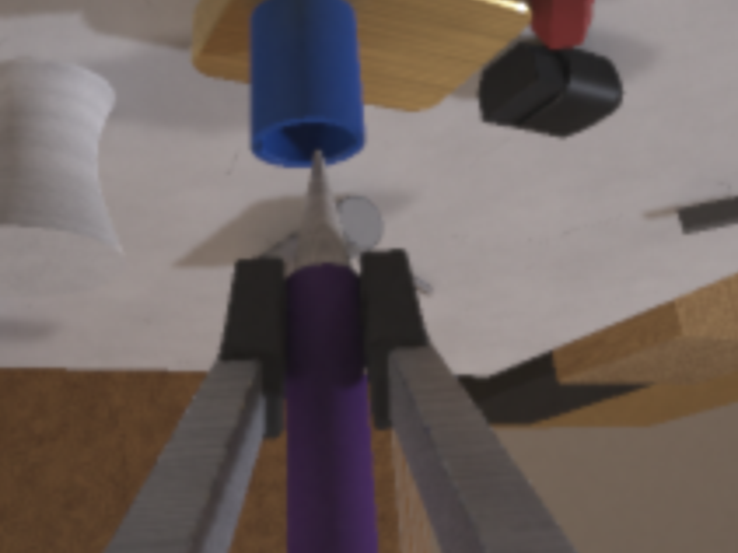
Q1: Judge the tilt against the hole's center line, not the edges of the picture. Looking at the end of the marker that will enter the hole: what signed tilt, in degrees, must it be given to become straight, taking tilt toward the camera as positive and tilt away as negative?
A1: 8°

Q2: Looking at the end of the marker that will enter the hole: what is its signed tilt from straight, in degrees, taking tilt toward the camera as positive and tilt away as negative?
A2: -8°

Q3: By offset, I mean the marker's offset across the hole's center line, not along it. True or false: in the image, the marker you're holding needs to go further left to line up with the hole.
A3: True

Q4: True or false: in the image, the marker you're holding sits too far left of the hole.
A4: False

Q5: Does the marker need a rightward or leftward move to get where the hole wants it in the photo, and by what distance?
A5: Leftward, 2 mm
